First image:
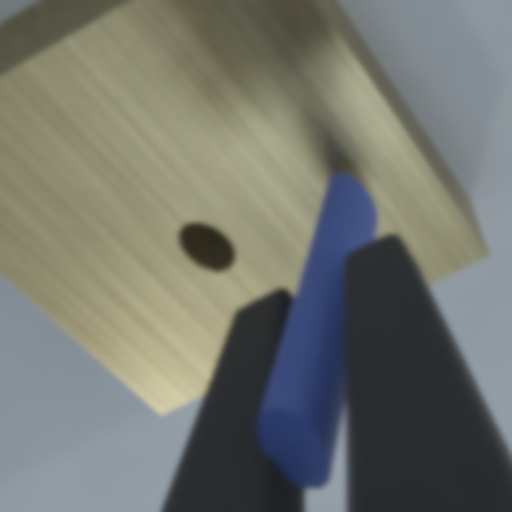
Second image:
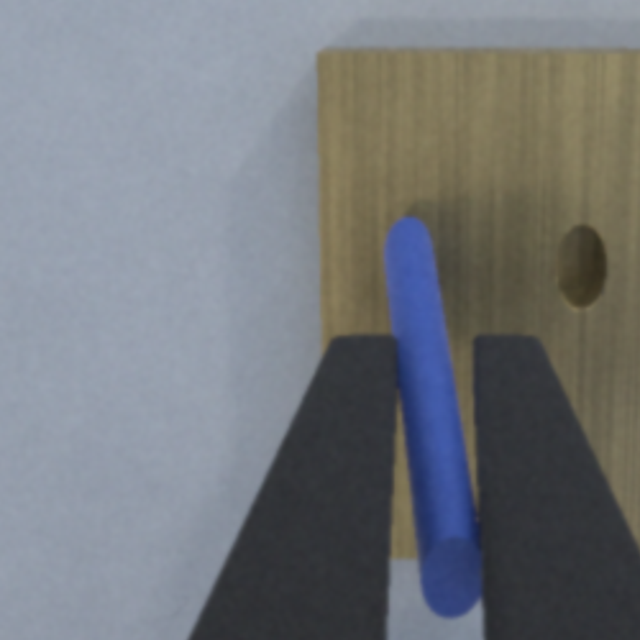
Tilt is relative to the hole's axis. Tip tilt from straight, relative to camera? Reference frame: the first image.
17.2° away from the camera.
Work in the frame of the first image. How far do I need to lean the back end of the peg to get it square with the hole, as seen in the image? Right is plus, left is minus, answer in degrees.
13.2°
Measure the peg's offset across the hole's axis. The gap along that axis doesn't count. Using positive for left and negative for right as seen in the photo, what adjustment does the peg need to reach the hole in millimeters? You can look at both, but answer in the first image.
+21.2 mm
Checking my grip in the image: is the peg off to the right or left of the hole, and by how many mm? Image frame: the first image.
Right, 21.2 mm
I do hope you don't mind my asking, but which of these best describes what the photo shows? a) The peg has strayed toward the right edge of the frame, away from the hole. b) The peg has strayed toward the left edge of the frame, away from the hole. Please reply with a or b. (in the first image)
a
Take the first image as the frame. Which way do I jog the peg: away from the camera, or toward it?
away
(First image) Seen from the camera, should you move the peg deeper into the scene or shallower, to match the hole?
Deeper
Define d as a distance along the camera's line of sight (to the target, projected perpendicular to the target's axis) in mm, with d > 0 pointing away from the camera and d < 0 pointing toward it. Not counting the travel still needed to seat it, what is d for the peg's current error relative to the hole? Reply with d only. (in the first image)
-6.6
